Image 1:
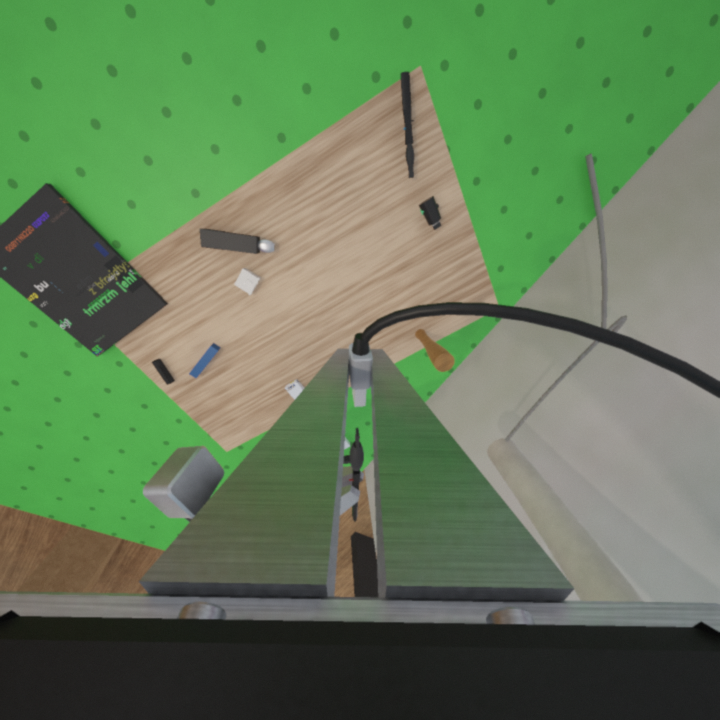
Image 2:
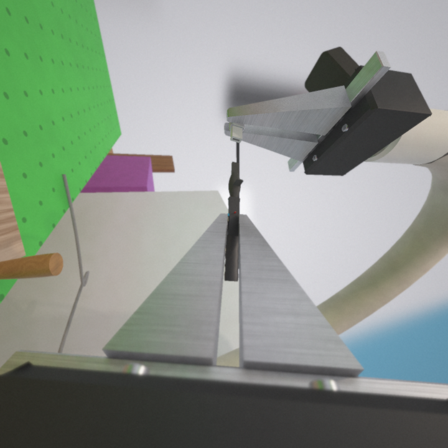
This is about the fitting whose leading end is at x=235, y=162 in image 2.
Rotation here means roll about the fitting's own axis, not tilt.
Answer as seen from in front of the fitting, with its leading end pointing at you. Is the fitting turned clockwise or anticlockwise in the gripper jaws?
Anticlockwise
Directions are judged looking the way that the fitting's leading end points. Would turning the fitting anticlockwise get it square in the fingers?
Yes
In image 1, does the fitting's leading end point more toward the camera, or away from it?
Toward
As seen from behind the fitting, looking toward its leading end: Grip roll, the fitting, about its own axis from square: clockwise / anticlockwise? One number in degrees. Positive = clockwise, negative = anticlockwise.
19
